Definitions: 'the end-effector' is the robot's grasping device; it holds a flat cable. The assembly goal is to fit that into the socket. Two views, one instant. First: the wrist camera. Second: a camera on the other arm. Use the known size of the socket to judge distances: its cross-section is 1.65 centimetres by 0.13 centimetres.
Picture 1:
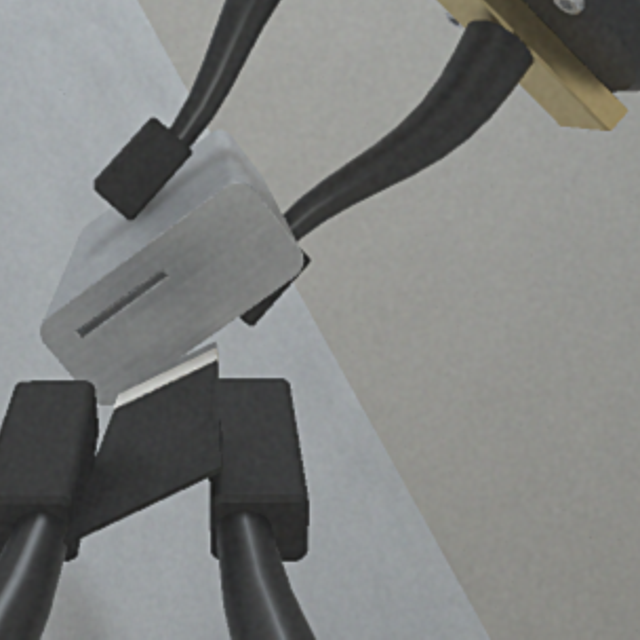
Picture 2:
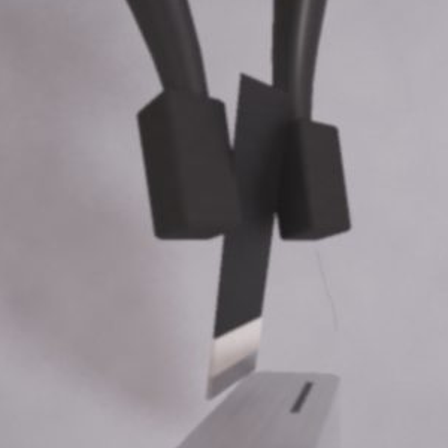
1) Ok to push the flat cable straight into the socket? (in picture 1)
Not yet. Swing the flat cable's tail end 4 degrees right and 11 degrees to the far side, pivoting on its leading end. Roll it 11 degrees counterclockwise, as seen from its tail end. Shift the flat cable 8.3 mm left and 8.4 mm to the near side. Then push it straight in.
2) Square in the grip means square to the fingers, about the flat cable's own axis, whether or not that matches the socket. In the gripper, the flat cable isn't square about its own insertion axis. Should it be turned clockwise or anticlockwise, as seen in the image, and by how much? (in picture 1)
clockwise, 25°
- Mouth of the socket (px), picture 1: (121, 304)
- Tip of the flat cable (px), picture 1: (169, 366)
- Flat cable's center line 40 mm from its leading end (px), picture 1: (148, 479)
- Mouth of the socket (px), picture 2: (302, 394)
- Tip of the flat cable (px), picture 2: (232, 383)
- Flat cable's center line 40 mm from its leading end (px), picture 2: (263, 127)
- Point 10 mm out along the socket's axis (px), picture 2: (301, 335)
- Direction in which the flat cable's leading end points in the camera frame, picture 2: [-0.14, 0.93, 0.33]
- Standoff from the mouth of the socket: 1.6 mm
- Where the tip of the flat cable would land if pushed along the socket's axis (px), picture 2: (232, 392)
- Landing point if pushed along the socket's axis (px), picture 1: (169, 360)
